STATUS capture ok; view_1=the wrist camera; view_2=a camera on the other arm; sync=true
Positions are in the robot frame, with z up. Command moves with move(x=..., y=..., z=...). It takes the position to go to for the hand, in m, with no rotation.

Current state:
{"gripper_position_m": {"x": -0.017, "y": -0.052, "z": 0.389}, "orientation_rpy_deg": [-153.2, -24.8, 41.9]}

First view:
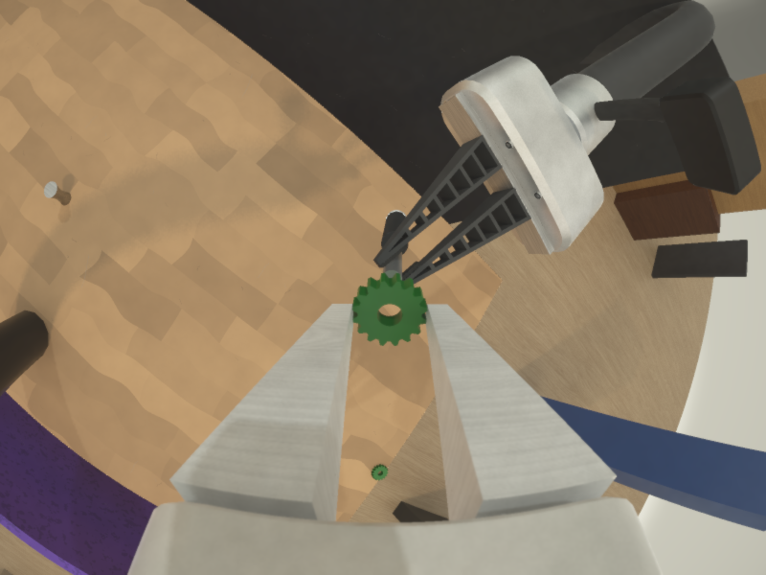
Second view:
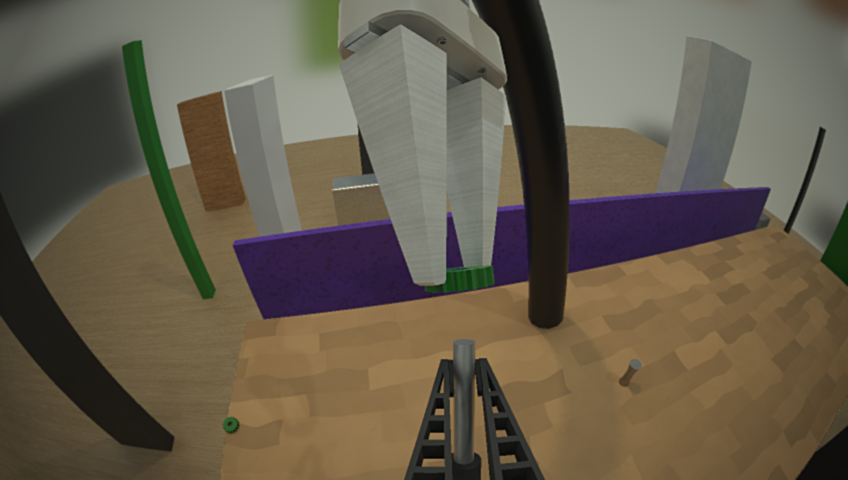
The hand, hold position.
move(x=-0.017, y=-0.052, z=0.389)
